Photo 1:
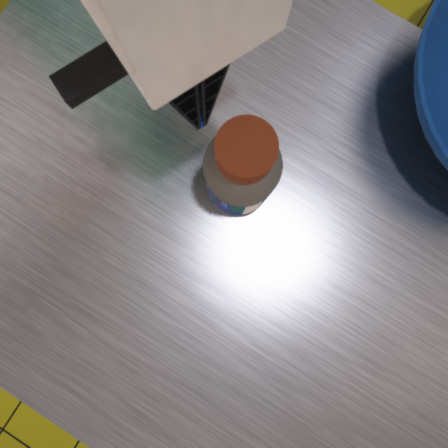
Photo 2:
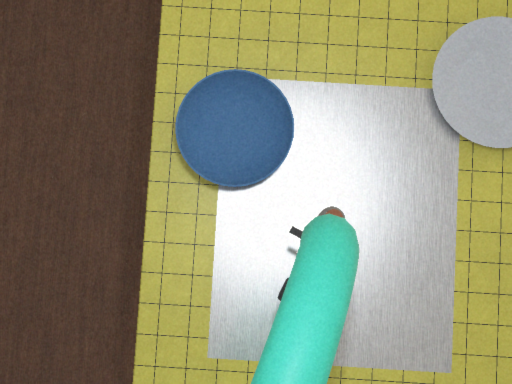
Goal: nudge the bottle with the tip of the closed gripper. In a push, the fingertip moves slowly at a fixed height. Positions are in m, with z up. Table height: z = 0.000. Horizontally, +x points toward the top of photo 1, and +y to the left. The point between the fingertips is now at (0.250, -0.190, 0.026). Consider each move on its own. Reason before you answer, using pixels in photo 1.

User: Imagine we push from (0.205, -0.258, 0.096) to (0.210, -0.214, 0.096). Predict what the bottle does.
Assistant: Center of mass: (240, 175)
Path: (342, 160) to (241, 149)
The push is 0.096 m up, and the edge of the base is 0.021 m past the center of mass.
Tipping takes table friction over about 0.2, and most tables have more.
Answer: It starts to tip over.

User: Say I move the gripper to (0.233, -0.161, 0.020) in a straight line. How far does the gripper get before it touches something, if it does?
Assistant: Path of the gripper's tip: (200, 124) to (158, 151)
Height above the table: 0.026 m to 0.020 m
Nothing is in the way.
Answer: All the way

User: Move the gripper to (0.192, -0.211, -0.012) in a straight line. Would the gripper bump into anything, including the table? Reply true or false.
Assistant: Path of the gripper's tip: (200, 124) to (230, 215)
Height above the table: 0.026 m to -0.012 m
After 0.024 m, a finger hits the bottle at (221, 133).
Answer: true
